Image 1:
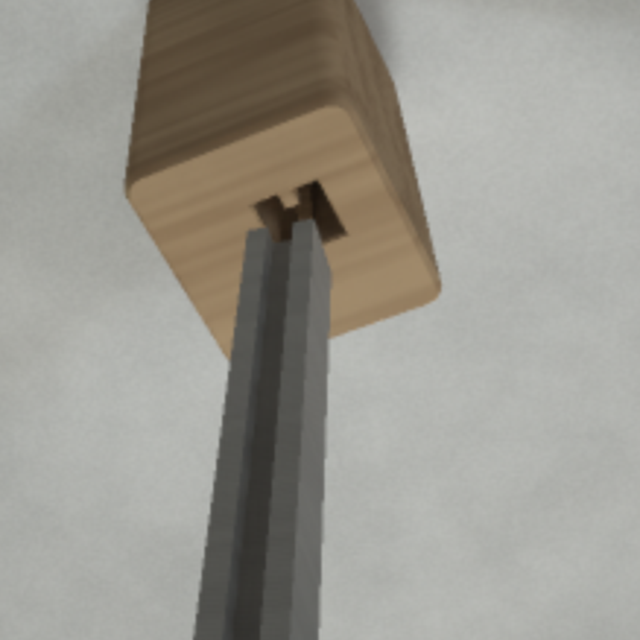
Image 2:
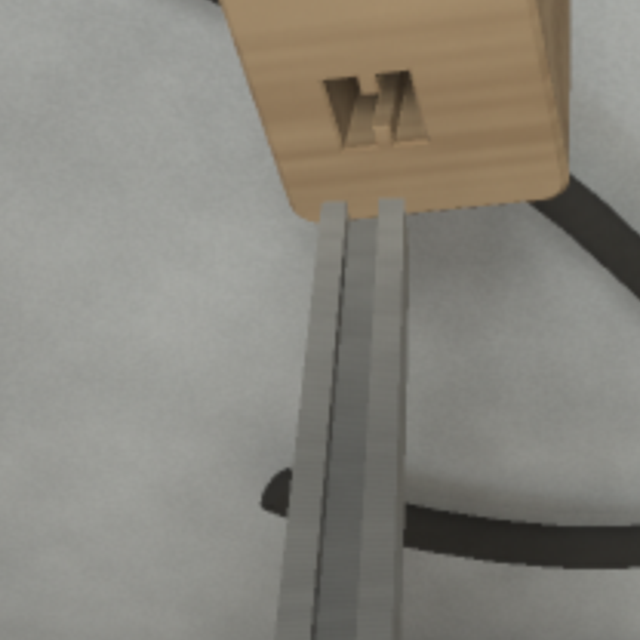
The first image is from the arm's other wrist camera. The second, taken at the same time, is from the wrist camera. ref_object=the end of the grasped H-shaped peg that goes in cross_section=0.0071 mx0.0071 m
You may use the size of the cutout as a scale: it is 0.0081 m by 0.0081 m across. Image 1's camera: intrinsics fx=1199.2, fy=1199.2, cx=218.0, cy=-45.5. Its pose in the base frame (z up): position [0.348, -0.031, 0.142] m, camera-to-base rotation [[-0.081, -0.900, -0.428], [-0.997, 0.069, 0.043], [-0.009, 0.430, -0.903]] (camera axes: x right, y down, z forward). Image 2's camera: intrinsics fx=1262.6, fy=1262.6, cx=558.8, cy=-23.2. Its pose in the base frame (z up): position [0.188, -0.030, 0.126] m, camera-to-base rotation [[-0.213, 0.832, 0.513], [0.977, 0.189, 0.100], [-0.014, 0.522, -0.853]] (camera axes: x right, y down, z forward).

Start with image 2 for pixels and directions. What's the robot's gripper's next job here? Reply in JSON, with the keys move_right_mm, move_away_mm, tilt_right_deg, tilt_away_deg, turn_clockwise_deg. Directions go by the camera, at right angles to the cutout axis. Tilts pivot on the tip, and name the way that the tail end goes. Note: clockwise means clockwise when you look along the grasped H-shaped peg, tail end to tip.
{"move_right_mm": -1.4, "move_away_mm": -4.5, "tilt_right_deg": -6, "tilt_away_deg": 1, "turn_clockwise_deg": -8}
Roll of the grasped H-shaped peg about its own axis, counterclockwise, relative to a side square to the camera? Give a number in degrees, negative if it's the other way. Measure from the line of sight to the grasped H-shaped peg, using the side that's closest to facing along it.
+7
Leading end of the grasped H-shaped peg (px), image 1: [289, 249]
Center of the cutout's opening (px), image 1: [299, 219]
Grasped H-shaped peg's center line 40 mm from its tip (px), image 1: [260, 606]
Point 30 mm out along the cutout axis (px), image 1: [316, 428]
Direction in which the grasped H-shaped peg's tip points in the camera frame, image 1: [0.11, -0.44, 0.89]
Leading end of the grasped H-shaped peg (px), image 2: [366, 228]
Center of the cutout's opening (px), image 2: [375, 112]
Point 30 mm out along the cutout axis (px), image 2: [318, 364]
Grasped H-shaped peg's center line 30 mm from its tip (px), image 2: [347, 536]
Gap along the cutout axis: 1.05 cm
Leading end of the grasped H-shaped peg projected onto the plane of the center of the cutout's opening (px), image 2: [382, 151]
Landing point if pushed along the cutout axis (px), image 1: [285, 188]
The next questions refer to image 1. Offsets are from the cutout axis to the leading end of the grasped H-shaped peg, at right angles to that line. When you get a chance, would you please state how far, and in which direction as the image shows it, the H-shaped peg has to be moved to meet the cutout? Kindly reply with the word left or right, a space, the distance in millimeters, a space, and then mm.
right 1.3 mm
